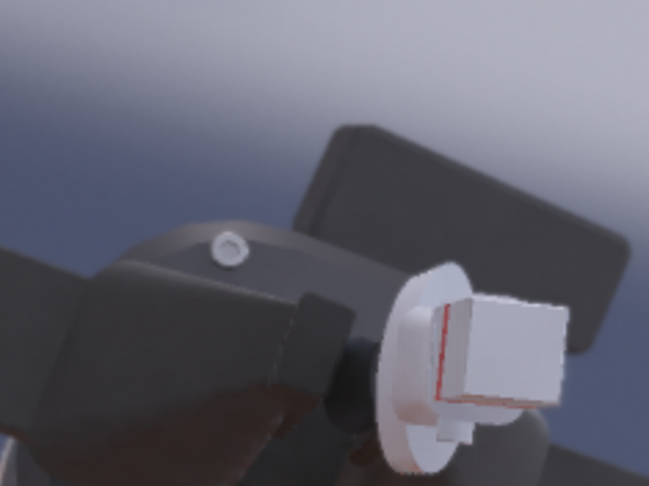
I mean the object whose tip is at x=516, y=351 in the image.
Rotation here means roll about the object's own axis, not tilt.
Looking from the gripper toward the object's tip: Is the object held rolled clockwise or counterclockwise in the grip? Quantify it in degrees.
15 degrees clockwise
